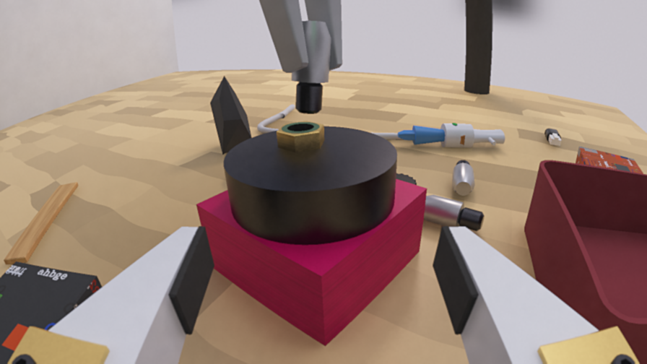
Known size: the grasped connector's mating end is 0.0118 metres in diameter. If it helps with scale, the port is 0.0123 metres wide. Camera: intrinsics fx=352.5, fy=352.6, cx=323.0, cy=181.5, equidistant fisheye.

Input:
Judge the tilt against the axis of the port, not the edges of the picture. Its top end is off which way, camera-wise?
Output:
Away from the camera.
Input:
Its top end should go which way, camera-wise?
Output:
Toward the camera.
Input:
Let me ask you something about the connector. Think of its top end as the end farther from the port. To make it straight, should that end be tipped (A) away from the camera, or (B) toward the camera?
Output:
B
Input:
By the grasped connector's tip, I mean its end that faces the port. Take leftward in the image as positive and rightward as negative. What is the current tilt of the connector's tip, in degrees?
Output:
6°
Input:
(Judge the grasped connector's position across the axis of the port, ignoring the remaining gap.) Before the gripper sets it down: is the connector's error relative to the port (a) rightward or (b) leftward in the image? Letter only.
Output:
a
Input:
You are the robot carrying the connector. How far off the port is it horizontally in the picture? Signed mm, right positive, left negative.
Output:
+3.9 mm
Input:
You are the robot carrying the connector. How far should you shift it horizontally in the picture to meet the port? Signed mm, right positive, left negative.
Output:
-3.9 mm
